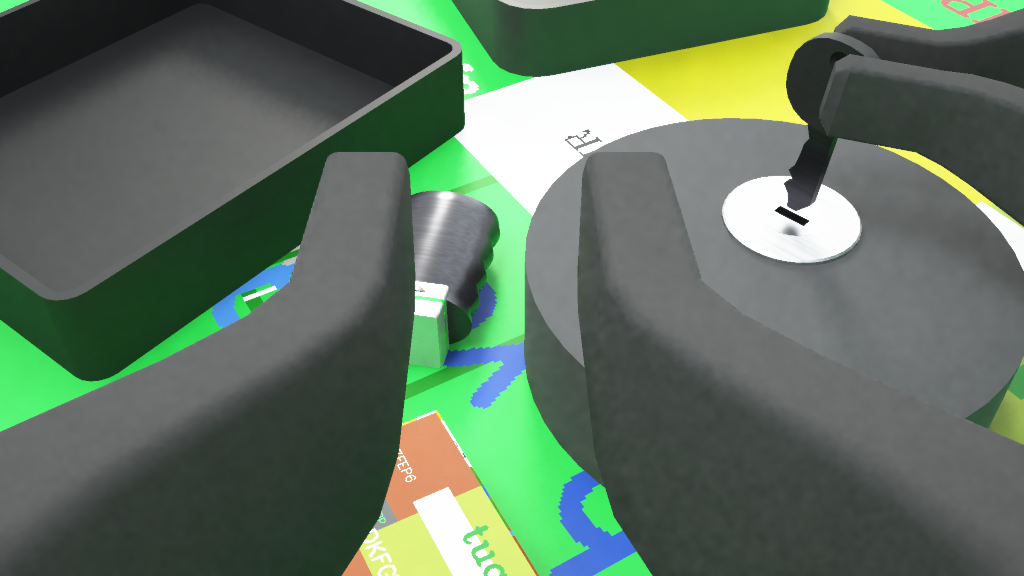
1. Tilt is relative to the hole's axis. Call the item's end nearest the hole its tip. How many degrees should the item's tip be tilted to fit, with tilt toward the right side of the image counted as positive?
4°
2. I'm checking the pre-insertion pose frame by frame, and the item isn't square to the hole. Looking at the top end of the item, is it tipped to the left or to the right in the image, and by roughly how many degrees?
To the right, about 4°
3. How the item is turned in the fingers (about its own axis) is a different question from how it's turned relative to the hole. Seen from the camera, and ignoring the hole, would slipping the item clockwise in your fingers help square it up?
No
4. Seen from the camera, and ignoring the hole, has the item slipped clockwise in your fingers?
Yes
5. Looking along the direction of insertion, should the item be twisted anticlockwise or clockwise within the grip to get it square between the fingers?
anticlockwise
